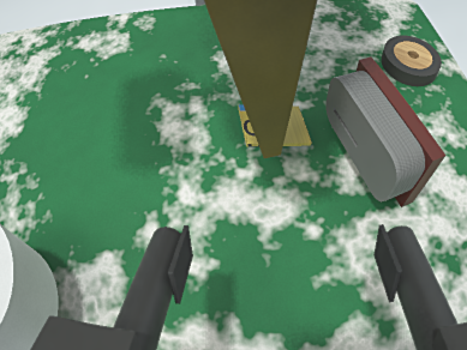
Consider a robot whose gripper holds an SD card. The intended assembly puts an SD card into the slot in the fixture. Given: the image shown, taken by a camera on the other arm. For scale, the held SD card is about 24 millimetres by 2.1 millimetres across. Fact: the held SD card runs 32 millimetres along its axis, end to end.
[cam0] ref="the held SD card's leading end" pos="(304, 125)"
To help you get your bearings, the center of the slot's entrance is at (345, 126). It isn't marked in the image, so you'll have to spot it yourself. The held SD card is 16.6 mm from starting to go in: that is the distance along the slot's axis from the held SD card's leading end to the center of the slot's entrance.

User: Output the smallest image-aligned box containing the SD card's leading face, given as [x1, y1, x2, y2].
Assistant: [297, 106, 312, 145]

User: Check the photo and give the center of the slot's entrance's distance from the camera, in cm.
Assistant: 18.5 cm

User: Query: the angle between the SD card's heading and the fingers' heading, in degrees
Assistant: 71

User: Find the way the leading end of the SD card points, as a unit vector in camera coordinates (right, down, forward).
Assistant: [0.94, 0.02, 0.35]

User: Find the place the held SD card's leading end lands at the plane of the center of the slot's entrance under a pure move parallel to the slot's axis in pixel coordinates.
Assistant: (333, 116)

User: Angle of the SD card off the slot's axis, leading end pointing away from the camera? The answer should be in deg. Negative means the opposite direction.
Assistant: 7

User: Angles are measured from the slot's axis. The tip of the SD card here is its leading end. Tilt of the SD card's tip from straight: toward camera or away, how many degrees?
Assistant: Away, 7°

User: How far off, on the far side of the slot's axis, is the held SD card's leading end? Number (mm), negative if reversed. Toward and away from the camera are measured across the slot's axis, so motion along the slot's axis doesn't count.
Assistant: 9

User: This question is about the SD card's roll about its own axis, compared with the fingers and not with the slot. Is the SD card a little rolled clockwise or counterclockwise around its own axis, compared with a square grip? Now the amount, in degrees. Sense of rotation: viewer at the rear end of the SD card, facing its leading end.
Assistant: 0 deg

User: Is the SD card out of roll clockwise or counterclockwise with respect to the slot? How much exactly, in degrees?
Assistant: 0 deg

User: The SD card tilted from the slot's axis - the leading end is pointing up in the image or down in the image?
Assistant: Down

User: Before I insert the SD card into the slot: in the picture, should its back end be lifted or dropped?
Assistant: Dropped
